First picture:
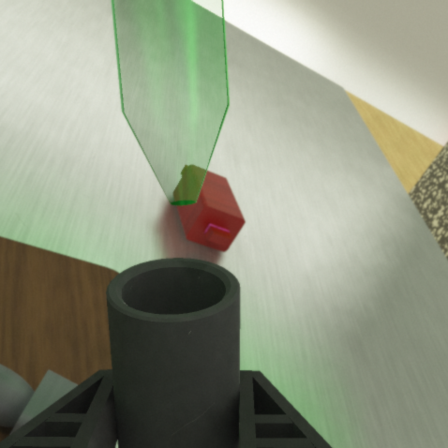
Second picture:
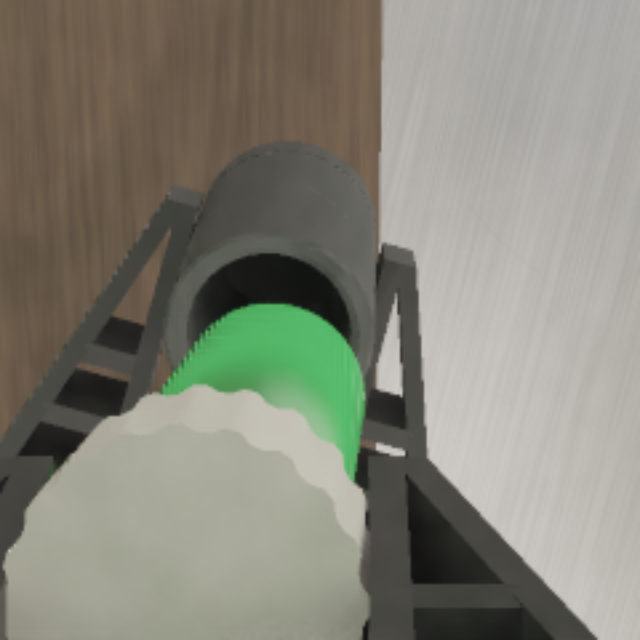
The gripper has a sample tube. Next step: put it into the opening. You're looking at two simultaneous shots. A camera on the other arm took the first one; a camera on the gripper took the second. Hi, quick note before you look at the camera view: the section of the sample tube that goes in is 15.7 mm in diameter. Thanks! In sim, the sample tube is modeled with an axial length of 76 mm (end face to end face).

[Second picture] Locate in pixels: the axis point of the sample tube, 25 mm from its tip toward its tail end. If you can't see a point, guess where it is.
(261, 422)
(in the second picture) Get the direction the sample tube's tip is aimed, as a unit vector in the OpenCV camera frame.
[0.06, 0.02, 1.00]
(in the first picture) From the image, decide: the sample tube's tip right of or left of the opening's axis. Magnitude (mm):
2 mm right
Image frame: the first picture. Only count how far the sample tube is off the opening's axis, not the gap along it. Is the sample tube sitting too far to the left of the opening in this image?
No
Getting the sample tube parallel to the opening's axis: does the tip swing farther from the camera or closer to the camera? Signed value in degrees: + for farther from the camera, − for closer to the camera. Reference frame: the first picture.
+10
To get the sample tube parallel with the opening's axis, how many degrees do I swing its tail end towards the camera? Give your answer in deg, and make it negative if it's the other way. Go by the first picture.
+10
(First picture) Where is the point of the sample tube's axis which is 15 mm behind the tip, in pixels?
(175, 101)
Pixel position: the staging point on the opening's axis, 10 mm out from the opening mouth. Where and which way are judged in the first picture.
(171, 226)
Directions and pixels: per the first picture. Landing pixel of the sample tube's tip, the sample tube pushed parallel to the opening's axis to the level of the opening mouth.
(185, 280)
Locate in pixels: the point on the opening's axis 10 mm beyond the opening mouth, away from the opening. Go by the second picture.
(262, 370)
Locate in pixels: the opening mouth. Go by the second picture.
(268, 335)
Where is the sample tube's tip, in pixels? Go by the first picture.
(183, 202)
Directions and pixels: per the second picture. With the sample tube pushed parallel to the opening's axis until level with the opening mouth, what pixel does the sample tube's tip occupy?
(289, 323)
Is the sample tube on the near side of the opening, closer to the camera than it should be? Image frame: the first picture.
No
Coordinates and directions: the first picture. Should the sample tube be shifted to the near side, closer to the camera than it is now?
Yes
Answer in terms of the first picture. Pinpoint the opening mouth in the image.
(173, 285)
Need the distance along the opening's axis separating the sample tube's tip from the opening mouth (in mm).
13
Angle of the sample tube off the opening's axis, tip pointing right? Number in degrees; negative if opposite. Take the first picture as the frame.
+3
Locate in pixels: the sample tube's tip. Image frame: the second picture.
(282, 369)
